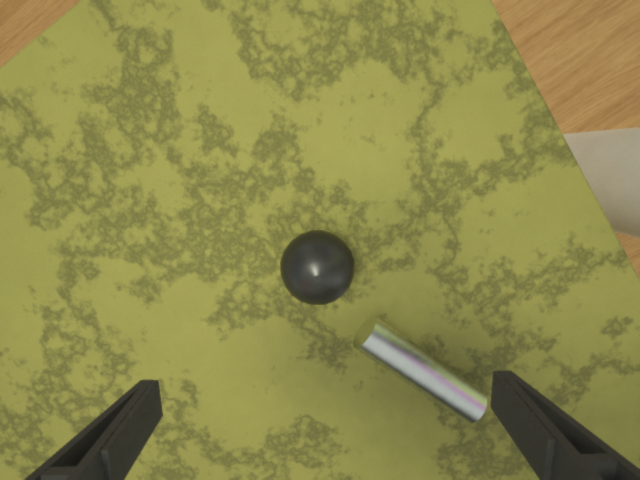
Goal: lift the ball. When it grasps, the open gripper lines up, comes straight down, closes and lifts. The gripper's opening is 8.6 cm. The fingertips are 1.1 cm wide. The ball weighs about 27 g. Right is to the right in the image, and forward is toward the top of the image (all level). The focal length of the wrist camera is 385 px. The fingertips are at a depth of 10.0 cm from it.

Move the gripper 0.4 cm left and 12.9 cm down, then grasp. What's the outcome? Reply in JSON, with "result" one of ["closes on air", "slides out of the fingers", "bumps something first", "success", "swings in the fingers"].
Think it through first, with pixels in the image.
Open fingertips: (243, 262) and (389, 258)
Their height above the table: 2.2 cm
Way in: clear.
The fingers overlap it by 2.2 cm from their tips.
Width at the pads: 4.3 cm
Once gripped, the pads press on it head-on.
Weight: about 27 g
Center of mass: (317, 267), 0.5 cm horizontally from the middle of where it's gripped
The pads can hold that.
Answer: {"result": "success"}

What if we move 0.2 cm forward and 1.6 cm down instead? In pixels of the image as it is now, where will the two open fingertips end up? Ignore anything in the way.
(181, 359) and (468, 352)

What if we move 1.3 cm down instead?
(179, 369) and (471, 362)
